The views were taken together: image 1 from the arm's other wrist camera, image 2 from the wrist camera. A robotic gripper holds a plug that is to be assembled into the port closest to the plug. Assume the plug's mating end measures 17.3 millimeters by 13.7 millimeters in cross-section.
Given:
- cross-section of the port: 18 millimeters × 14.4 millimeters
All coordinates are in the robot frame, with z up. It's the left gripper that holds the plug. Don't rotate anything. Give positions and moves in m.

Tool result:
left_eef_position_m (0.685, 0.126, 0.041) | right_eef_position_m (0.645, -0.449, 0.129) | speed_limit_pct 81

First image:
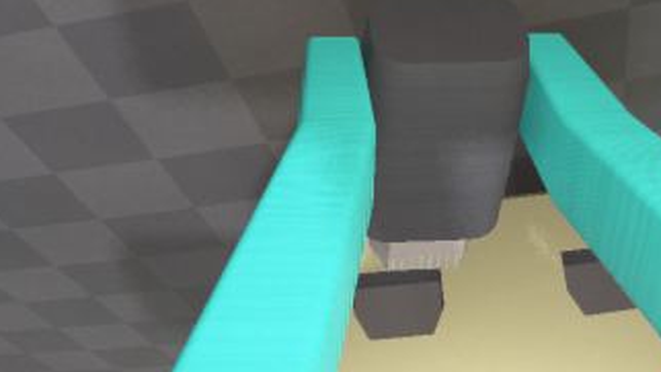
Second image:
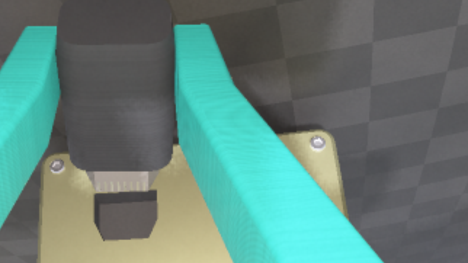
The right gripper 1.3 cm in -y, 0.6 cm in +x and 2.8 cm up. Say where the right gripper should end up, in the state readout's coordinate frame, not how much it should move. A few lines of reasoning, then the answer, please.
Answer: Now at (0.645, -0.449, 0.129)
Move by (0.006, -0.013, 0.028)
x: 0.645 + 0.006 = 0.651
y: -0.449 - 0.013 = -0.462
z: 0.129 + 0.028 = 0.157
=> (0.651, -0.462, 0.157)
